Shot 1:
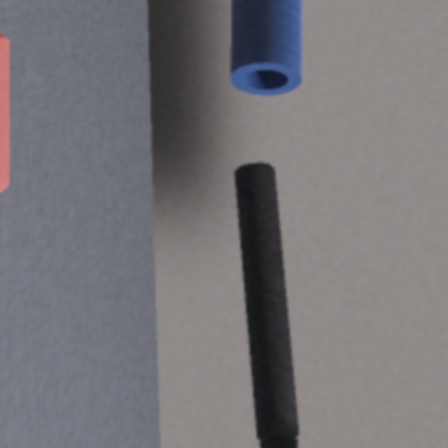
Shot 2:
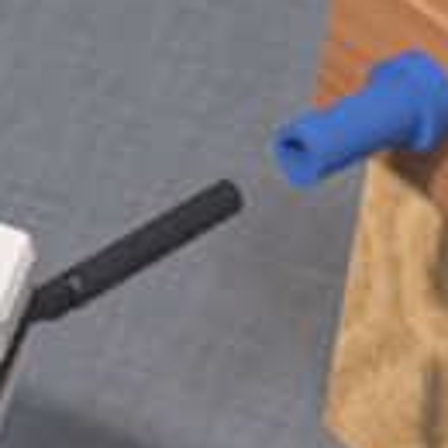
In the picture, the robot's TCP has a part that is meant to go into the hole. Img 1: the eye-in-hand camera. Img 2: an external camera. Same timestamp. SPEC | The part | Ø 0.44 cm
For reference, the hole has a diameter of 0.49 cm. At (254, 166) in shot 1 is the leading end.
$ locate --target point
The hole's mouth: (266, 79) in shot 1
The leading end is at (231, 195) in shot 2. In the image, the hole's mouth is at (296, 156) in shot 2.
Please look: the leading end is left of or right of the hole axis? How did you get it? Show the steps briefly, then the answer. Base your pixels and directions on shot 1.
Leading end at (254, 166), hole at (266, 79)
Gap along the axis ≈ 10.1 mm
Pushed straight in, it lands at (255, 80)
Its miss has a component of 10.8 px left
Scale that way ≈ 9.23 px/mm
Offset = 10.8 / 9.23 = 1.2 mm
So: left

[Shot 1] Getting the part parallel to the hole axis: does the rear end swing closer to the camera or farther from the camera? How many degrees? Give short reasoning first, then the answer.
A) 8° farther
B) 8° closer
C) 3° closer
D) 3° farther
If it were straight, the part would be seen about 68° from end-on
It's seen about 76° from end-on
Its rear end leans 76 - 68 = 8° farther from the camera, so its leading end points closer to the camera
So: B

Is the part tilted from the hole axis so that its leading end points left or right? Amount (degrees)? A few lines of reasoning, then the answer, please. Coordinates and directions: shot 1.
Leading end at (254, 166)
20 mm back along its center line: (271, 356)
If it were straight, that would be at (252, 353)
The difference has a component of 19.1 px right
At about 9.92 px/mm, that's 19.1 / 9.92 = 1.9 mm
Its rear end leans asin(1.9 / 20) = 5° that way, so its leading end points left
So: 5° left

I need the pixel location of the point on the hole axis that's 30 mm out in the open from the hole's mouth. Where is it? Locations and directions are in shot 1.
(263, 351)

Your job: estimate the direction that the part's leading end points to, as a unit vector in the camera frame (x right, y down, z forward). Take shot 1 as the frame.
[-0.09, -0.98, 0.18]

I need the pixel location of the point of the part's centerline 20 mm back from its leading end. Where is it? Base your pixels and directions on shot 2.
(117, 262)

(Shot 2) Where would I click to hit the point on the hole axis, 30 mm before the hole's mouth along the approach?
(98, 252)

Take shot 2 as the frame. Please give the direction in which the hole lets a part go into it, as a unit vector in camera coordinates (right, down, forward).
[0.78, -0.31, 0.54]

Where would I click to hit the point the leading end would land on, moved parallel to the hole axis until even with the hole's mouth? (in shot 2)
(295, 163)

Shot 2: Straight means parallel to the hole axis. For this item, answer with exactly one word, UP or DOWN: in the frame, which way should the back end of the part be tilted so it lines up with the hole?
UP

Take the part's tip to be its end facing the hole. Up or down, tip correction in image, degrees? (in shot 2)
Down 3°

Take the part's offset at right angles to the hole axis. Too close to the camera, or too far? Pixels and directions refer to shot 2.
Too far.
